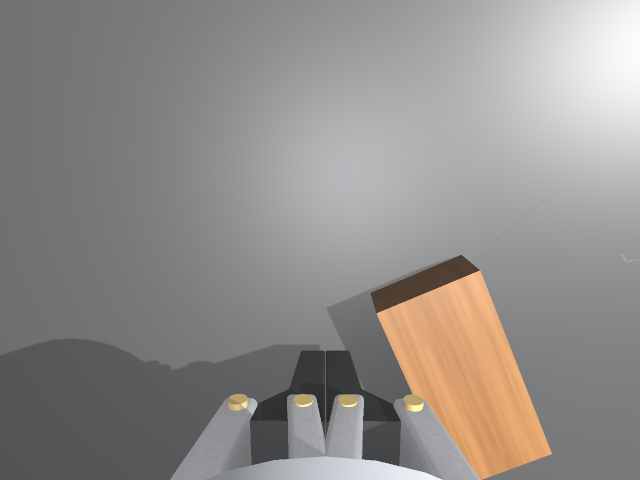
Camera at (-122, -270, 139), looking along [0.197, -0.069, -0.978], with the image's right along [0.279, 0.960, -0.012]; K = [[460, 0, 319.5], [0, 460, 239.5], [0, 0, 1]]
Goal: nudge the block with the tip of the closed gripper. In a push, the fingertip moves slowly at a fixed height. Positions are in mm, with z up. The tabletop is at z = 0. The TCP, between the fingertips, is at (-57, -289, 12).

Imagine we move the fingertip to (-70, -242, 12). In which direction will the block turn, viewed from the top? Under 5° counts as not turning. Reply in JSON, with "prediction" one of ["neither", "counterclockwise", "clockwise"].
{"prediction": "clockwise"}

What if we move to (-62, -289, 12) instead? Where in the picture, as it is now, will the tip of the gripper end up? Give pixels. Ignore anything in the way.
(320, 357)
